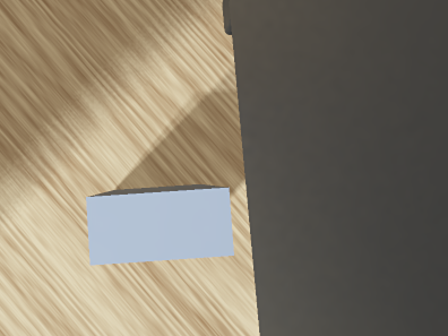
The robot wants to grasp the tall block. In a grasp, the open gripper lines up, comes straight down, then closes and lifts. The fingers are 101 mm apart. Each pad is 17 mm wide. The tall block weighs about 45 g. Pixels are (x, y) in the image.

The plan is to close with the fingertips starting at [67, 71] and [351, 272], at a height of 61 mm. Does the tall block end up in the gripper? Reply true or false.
false
